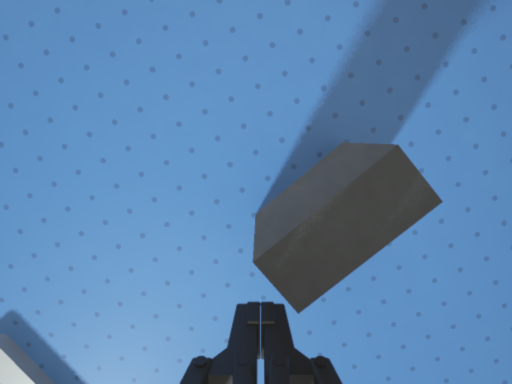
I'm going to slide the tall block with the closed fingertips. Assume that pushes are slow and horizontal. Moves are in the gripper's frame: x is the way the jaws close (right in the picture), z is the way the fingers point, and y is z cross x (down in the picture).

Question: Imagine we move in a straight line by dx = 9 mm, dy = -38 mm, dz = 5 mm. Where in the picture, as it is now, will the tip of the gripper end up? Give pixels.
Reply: [279, 240]

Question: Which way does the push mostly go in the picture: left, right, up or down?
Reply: up

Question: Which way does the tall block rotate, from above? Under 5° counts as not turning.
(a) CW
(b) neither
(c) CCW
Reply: a
